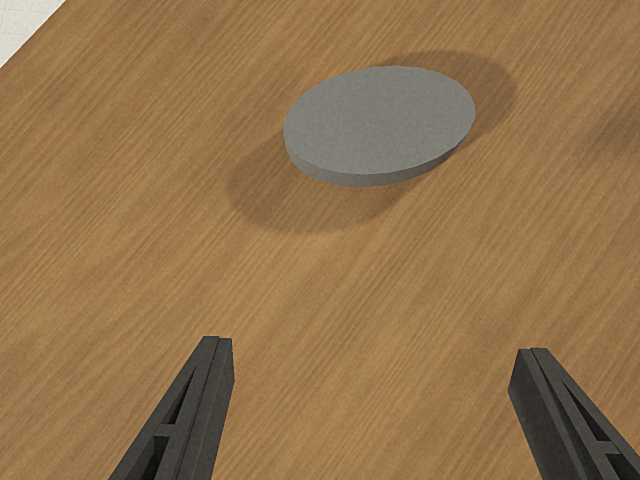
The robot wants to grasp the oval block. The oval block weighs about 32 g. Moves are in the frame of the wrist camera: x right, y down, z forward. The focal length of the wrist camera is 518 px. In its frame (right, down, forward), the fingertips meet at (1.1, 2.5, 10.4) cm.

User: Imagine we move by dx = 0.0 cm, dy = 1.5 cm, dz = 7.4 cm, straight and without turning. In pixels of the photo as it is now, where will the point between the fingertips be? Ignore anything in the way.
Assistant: (351, 356)

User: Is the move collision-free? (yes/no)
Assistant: yes

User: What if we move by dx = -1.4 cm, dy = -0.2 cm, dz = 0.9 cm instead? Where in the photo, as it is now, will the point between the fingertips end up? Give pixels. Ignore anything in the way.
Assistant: (305, 343)
